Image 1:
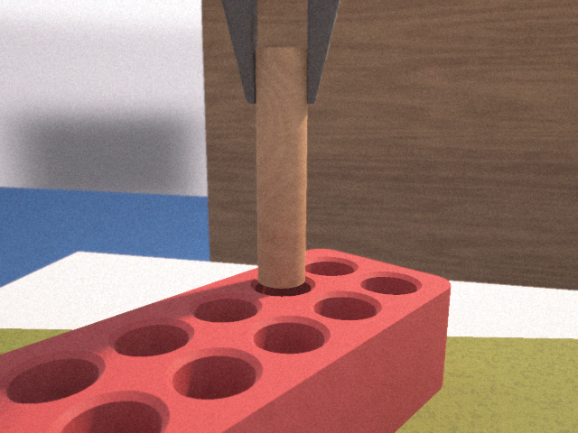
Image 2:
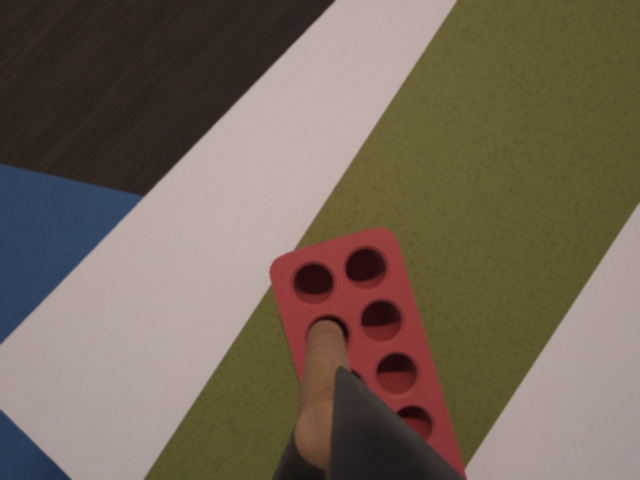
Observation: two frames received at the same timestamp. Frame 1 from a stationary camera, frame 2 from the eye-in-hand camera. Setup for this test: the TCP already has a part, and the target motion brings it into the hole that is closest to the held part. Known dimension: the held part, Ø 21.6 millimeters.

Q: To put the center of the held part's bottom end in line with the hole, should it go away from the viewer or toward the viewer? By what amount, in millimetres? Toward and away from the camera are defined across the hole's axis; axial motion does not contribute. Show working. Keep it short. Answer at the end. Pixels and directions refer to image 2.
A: Image 2: leading end at x=325, y=337, hole at x=328, y=337
Image 1: leading end at x=281, y=279, hole at x=283, y=283
Let g be the gap along the axis, d the offset away from image 2's camera, and s the offset to the right in image 2
s ≈ -1.9 mm
In image 2 it looks 0.0 mm out along the axis: 0.29 g + 0.96 d + 0.01 s = 0.0
In image 1 it looks 2.0 mm out along the axis: 0.93 g - 0.2 d - 0.3 s = 2.0
Solving: g = 1.4 mm, d = -0.4 mm
Answer: Away, 0.4 mm

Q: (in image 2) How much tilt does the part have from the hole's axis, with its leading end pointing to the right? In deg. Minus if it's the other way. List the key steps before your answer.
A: Leading end at x=325, y=337
50 mm back along its center line: x=326, y=370
If it were straight, that would be at x=326, y=370
The difference has a component of 0.3 px to the right
At about 2.15 px/mm, that's 0.3 / 2.15 = 0.1 mm
Its tail end leans asin(0.1 / 50) = 0° that way
Answer: 0

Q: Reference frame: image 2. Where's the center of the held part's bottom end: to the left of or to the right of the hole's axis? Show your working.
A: Leading end at x=325, y=337, hole at x=328, y=337
Gap along the axis ≈ 1.4 mm
Pushed straight in, it lands at x=325, y=337
Its miss has a component of 3.1 px to the left
Scale that way ≈ 1.61 px/mm
Offset = 3.1 / 1.61 = 1.9 mm
Answer: Left
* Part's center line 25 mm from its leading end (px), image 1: x=281, y=226
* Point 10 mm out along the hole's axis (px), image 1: x=283, y=262
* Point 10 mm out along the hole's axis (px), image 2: x=329, y=342
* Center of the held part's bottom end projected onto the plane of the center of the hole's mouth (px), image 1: x=281, y=282
